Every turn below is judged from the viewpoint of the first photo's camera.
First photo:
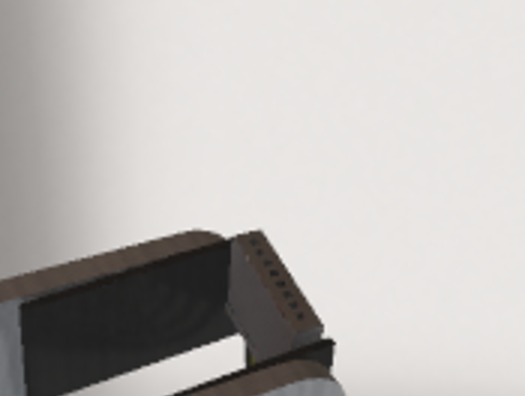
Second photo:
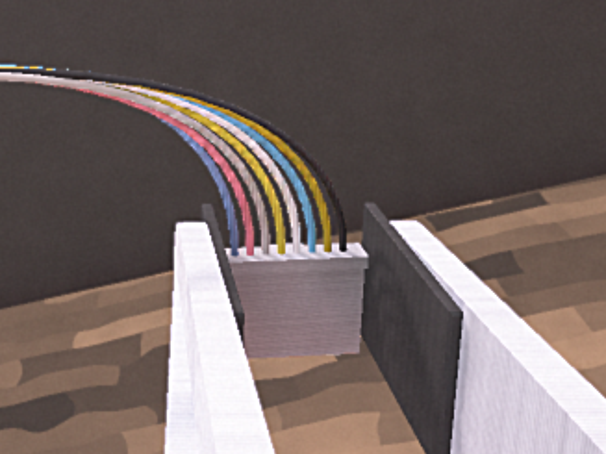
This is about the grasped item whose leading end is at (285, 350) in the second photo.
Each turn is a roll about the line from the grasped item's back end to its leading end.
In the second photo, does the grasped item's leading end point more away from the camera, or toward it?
Away
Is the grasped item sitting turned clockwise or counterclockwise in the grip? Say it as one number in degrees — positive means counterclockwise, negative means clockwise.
-5
